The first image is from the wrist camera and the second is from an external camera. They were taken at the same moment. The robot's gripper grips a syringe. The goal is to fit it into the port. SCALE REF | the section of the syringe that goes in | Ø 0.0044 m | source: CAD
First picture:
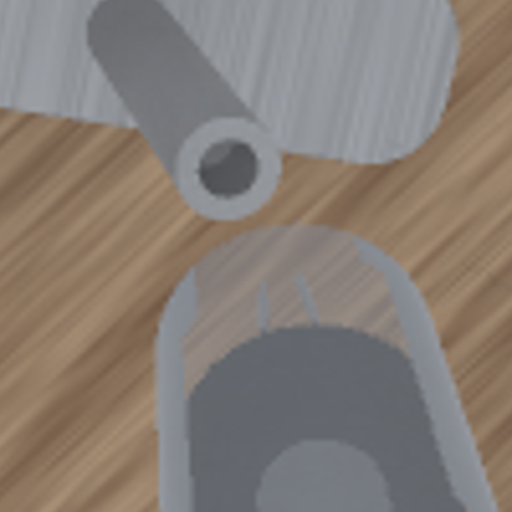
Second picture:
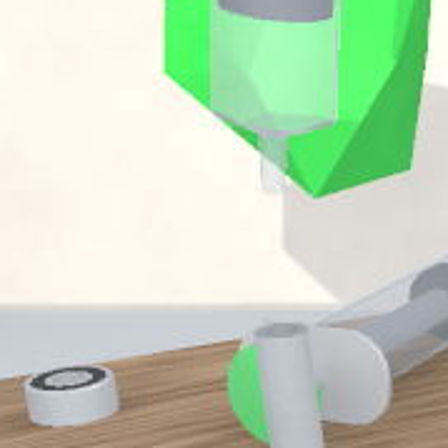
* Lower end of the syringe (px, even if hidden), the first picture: [283, 293]
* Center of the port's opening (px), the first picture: [228, 168]
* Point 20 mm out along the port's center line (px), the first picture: [286, 249]
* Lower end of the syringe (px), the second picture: [272, 191]
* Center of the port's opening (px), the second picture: [280, 330]
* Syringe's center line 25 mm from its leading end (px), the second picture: [275, 25]
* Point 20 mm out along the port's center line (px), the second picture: [262, 205]
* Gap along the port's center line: 21.5 mm
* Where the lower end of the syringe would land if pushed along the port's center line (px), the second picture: [291, 325]
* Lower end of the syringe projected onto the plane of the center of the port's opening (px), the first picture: [221, 202]
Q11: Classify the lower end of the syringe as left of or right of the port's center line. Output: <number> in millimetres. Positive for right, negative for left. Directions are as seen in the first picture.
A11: -0.5
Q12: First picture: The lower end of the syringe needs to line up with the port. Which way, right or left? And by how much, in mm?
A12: Right, 0.5 mm
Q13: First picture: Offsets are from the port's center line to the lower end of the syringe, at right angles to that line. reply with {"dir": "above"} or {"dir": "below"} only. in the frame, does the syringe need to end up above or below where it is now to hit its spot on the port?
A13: {"dir": "above"}
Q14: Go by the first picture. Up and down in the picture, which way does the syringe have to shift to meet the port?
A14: Up
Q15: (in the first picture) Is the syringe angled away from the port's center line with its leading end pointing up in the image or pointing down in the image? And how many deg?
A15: Up, 1°
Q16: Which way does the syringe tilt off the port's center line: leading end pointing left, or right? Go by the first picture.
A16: Right
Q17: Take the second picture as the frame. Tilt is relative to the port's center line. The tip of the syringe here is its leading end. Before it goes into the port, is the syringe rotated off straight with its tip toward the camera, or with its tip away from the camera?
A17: It's rotated with its tip away from the camera.
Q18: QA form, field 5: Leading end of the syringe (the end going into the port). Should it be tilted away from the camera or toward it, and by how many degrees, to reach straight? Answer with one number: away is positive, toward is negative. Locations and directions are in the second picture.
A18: -4°
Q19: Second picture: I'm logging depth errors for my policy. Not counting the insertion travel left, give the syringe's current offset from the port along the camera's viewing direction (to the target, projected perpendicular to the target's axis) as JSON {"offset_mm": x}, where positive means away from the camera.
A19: {"offset_mm": 2.2}
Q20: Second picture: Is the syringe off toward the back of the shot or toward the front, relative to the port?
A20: Toward the back
